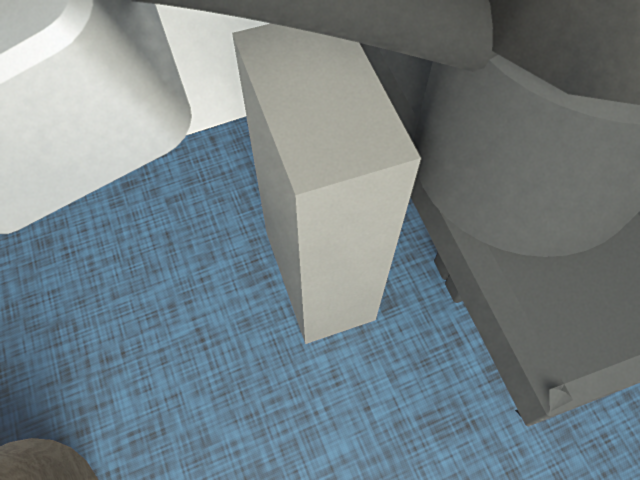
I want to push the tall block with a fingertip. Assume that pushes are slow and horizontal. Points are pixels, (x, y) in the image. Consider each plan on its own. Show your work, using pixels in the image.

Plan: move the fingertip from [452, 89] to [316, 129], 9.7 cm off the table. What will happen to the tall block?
Center of mass: [319, 207]
The push is 9.7 cm up, and the edge of the base is 1.5 cm past the center of mass.
Tipping takes table friction over about 0.2, and most tables have more.
Answer: It starts to tip over.

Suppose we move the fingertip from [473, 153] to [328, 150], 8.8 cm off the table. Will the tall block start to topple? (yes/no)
Center of mass: [319, 207]
The push is 8.8 cm up, and the edge of the base is 1.7 cm past the center of mass.
Tipping takes table friction over about 0.2, and most tables have more.
Answer: yes
